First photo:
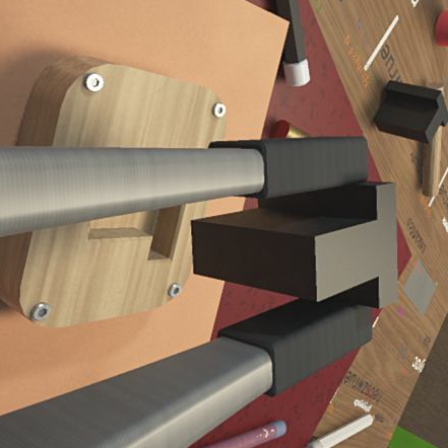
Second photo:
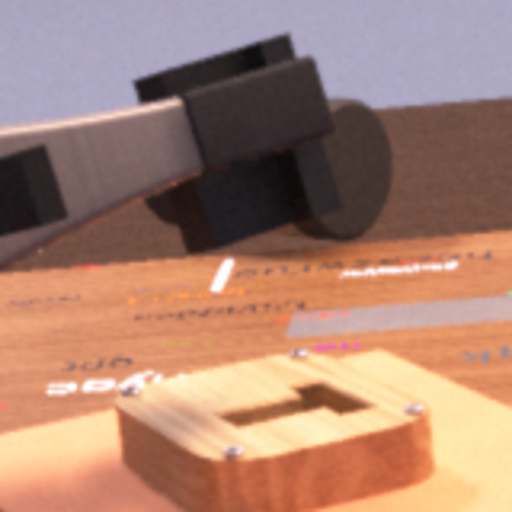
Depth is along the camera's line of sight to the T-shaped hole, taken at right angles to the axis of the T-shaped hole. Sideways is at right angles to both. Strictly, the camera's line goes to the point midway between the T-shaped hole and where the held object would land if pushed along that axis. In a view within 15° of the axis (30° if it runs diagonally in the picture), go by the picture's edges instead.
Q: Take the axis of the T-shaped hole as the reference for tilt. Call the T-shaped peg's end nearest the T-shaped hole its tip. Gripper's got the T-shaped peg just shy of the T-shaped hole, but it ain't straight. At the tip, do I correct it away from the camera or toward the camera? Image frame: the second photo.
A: Away

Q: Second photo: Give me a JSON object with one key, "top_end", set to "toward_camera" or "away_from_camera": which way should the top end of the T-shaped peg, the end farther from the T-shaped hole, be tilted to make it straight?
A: {"top_end": "toward_camera"}

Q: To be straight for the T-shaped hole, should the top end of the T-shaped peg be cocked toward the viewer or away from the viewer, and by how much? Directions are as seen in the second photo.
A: Toward the viewer, 9°

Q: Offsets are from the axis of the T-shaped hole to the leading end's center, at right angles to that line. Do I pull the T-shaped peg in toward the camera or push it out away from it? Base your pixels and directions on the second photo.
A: Pull it in toward the camera, 5 mm.

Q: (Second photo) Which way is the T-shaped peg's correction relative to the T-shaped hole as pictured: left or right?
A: Right

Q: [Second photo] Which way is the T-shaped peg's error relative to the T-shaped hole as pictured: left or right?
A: Left

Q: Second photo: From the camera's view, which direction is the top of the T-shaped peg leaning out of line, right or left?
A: Left
